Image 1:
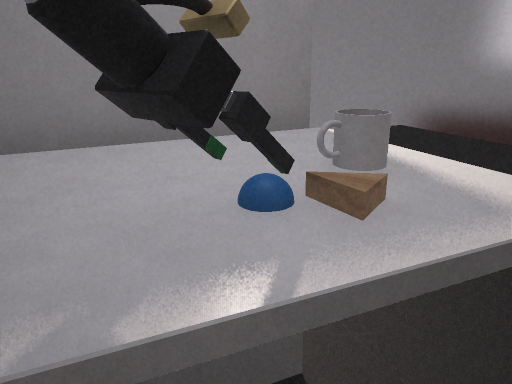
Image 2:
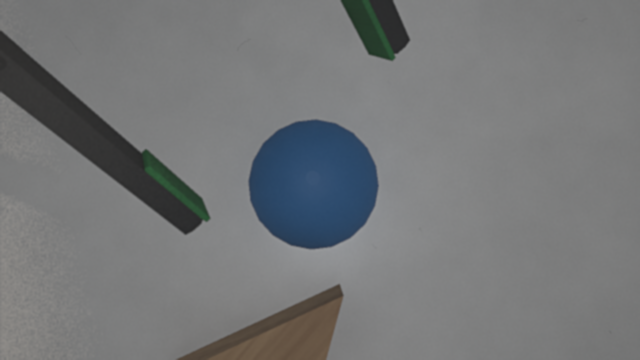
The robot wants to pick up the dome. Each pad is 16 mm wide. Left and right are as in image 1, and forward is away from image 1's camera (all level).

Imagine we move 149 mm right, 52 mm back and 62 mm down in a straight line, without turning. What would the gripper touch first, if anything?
The dome
